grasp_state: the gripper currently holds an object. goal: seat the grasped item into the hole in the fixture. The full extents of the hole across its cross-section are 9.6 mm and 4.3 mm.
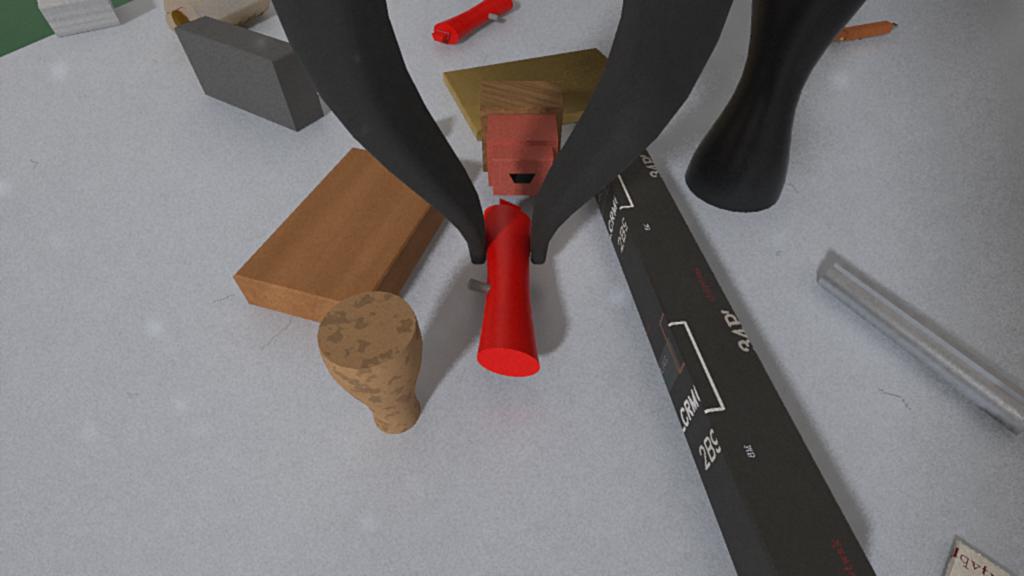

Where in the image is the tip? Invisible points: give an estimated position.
x=508, y=205
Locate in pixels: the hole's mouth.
x=522, y=178
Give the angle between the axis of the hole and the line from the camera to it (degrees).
36.1 degrees
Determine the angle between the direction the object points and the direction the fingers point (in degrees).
63.7 degrees
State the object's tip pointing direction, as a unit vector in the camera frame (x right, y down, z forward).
[-0.01, -0.73, 0.69]
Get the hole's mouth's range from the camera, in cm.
18.0 cm
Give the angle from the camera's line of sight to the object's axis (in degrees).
37.4 degrees
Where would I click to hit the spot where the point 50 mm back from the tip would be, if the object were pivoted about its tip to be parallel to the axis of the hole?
x=507, y=322
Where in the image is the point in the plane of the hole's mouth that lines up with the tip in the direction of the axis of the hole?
x=508, y=186
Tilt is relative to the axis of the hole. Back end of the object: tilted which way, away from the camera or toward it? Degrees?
Toward the camera, 1.6°
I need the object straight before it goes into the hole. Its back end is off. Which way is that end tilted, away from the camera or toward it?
Toward the camera.
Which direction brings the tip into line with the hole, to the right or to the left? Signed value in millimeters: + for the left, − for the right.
-5.0
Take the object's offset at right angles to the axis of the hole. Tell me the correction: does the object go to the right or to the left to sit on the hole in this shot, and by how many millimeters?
To the right, 5.0 millimeters
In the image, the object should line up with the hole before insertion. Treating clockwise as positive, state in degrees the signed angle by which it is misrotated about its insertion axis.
+28.0°
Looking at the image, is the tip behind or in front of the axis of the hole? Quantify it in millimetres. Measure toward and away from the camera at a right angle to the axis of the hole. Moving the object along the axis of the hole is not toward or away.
behind, 3.4 mm
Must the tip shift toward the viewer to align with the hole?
yes
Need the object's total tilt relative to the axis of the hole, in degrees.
1.7 degrees
